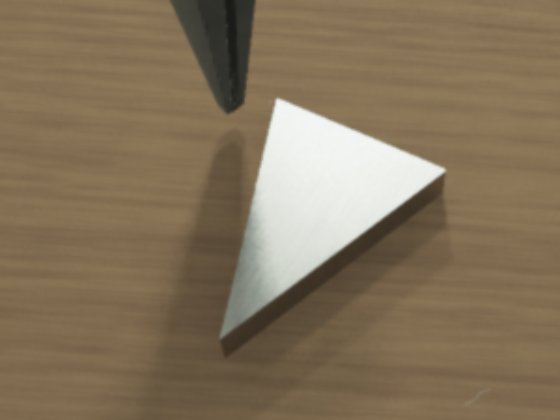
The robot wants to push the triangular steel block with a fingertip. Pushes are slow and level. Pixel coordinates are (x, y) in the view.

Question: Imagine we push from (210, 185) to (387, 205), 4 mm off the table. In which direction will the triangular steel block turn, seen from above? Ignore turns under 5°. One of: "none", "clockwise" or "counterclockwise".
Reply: clockwise
